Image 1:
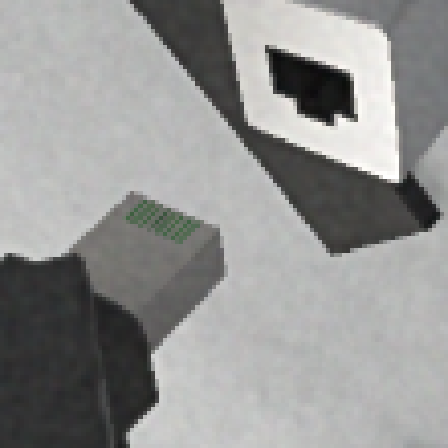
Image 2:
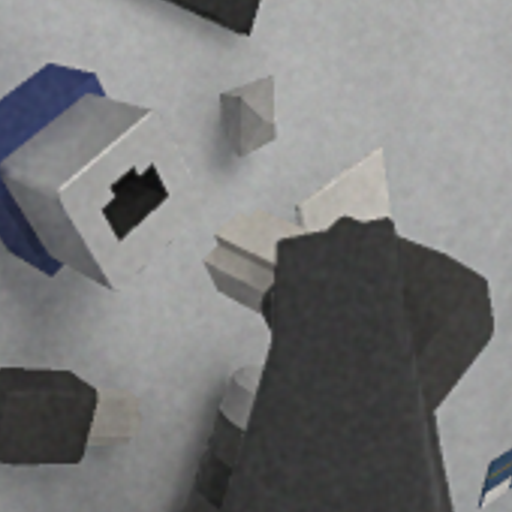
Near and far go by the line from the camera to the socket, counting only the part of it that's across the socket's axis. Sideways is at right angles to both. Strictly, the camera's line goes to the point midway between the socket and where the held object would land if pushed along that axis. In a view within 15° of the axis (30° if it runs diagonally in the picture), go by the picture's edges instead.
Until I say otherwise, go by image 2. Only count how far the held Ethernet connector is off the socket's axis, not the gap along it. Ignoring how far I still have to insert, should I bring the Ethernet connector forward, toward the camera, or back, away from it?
I should bring it back.
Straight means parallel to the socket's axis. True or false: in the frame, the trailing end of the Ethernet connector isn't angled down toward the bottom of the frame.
False
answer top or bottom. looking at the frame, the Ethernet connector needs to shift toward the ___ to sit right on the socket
top
